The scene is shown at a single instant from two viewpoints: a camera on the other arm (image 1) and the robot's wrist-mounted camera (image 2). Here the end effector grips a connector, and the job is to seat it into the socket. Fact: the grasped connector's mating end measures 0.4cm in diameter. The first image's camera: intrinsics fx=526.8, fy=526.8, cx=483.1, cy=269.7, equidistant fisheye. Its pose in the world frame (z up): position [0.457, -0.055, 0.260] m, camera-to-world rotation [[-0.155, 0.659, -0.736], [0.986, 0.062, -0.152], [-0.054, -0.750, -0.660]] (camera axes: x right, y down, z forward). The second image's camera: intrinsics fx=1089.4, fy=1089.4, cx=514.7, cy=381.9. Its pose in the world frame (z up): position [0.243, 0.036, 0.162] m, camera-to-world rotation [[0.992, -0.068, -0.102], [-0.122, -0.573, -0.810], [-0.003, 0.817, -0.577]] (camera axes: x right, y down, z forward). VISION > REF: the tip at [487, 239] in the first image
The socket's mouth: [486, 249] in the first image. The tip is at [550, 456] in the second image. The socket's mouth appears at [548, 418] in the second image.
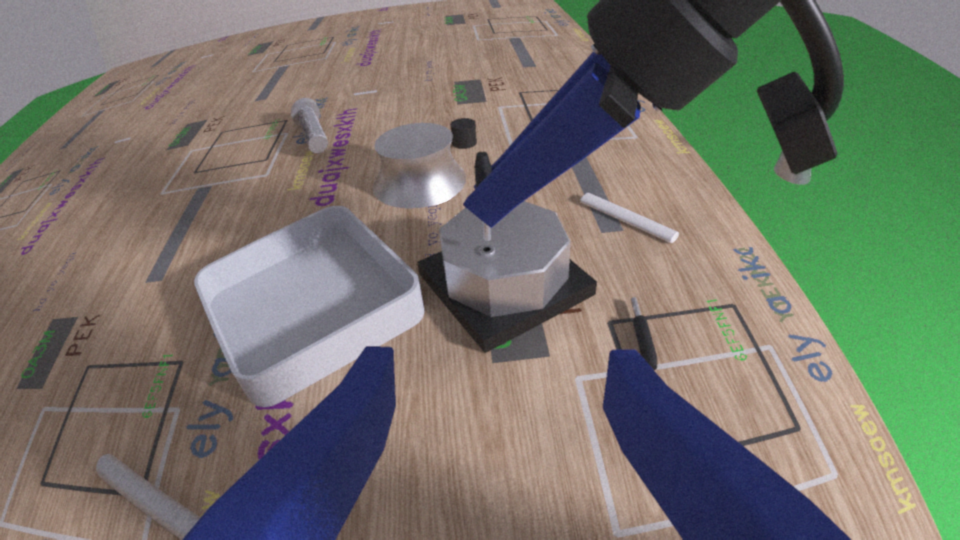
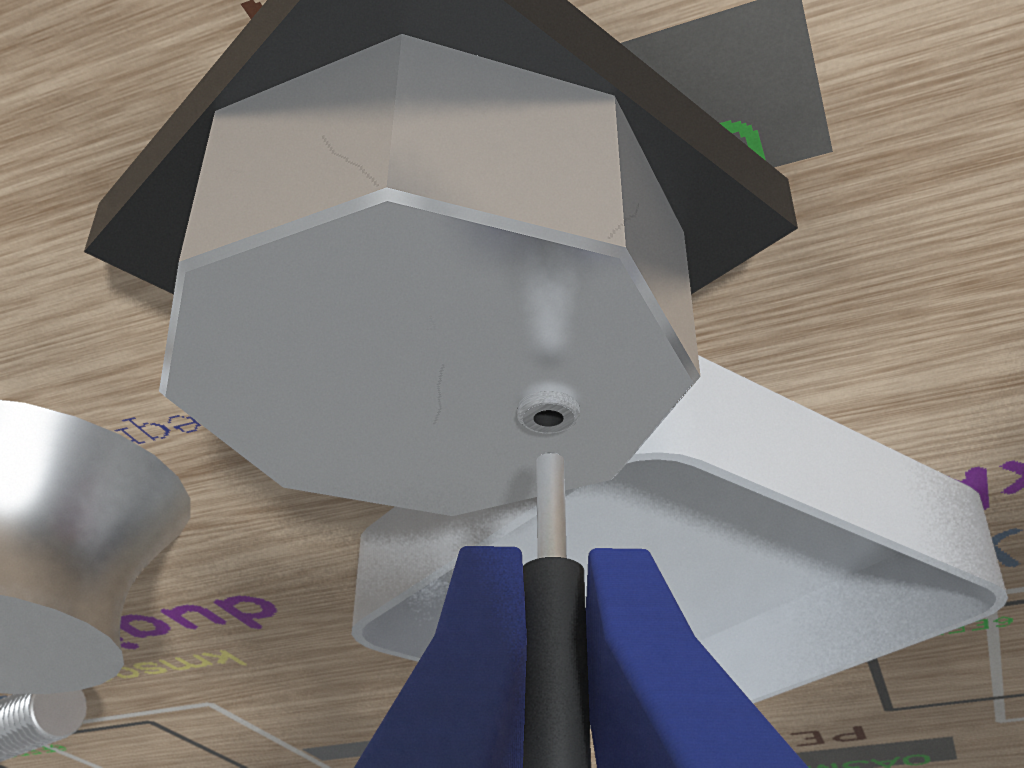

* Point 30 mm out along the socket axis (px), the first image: [483, 205]
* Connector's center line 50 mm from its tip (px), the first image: [482, 161]
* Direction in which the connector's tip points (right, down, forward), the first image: [0.05, 0.75, 0.66]
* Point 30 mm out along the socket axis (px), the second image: [551, 606]
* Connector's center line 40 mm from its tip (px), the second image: [555, 734]
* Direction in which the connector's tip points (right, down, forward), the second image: [0.00, -0.82, 0.58]
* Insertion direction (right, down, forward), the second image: [0.00, -0.82, 0.58]
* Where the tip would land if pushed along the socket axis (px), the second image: [549, 415]
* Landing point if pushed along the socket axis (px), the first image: [488, 249]
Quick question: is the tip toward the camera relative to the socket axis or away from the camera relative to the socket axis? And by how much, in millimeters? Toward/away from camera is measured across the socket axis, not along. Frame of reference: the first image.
0 mm
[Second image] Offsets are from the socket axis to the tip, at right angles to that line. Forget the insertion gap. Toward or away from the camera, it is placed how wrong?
Too much toward the camera
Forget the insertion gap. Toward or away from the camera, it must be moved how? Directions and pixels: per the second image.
Away from the camera
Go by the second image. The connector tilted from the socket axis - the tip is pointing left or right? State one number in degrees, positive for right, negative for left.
0
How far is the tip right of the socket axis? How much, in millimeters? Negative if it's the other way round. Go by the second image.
0
